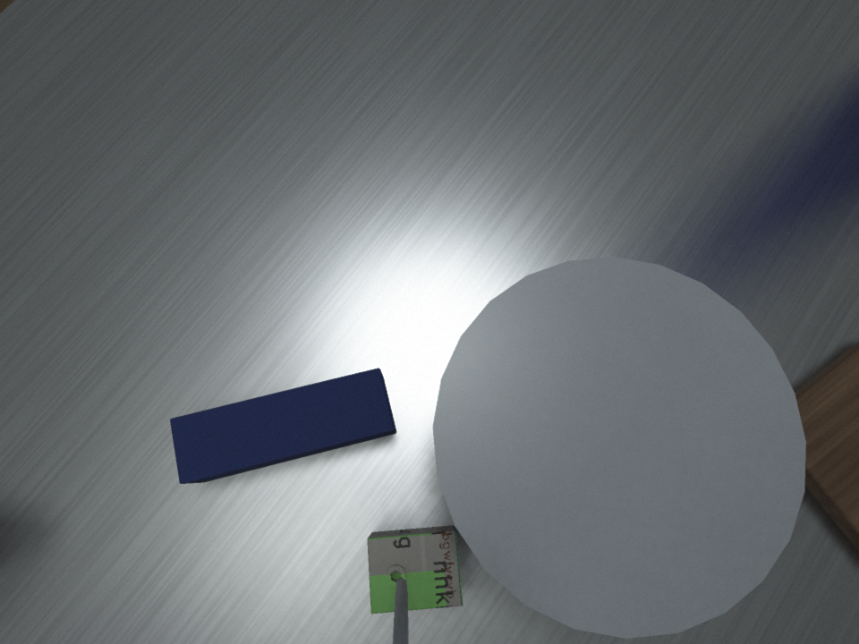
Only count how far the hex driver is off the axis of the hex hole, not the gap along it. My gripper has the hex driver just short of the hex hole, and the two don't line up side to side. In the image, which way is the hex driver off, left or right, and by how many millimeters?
Right, 2.4 mm

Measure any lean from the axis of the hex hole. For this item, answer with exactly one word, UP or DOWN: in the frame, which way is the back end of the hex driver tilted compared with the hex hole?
DOWN

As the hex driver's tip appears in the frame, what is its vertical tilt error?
Tip tilted up

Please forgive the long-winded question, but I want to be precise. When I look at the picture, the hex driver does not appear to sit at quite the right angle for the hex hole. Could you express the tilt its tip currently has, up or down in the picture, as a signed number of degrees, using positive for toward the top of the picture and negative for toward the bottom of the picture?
+5°

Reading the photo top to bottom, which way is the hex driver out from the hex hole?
Toward the top

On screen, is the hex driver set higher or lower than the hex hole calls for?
higher
